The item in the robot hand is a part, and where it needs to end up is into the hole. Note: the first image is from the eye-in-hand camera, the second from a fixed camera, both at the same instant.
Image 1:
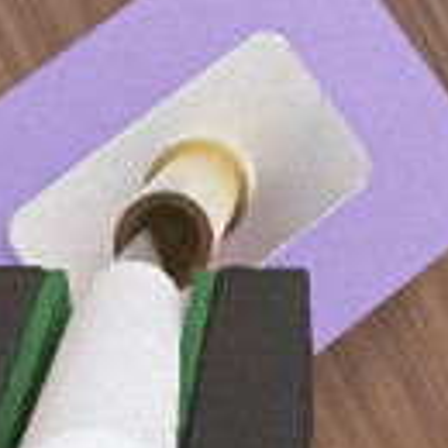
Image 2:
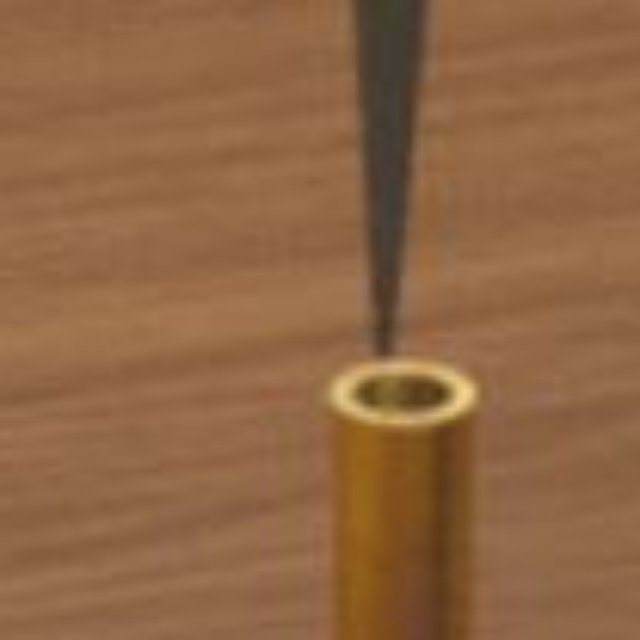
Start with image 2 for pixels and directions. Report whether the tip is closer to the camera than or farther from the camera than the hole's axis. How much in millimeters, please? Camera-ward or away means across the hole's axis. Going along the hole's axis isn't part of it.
closer, 2 mm
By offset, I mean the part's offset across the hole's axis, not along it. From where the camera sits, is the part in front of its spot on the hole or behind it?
in front
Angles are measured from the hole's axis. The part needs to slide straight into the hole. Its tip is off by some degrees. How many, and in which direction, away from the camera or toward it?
5 degrees, toward the camera.
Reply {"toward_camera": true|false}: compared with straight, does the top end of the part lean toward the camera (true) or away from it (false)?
{"toward_camera": false}
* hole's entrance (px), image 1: (163, 242)
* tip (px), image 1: (145, 236)
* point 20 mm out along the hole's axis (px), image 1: (143, 272)
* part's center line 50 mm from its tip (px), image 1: (126, 326)
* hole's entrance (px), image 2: (402, 393)
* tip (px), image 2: (383, 355)
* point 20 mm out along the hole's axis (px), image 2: (403, 189)
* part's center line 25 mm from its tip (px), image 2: (388, 89)
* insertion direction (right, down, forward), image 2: [0.04, 0.91, 0.42]
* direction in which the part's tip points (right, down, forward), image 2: [0.02, 0.94, 0.34]
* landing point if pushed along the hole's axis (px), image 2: (383, 400)
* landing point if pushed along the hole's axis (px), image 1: (149, 231)
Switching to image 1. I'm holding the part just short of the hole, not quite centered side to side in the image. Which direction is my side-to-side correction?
Rightward.
